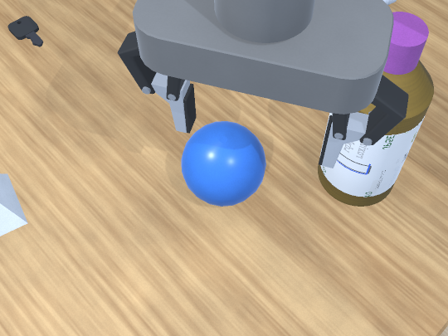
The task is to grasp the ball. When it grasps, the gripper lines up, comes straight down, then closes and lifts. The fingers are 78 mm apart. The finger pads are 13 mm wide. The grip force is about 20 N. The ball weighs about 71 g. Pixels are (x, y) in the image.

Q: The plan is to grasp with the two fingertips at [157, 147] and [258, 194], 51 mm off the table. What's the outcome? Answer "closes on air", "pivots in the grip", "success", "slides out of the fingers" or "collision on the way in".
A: slides out of the fingers
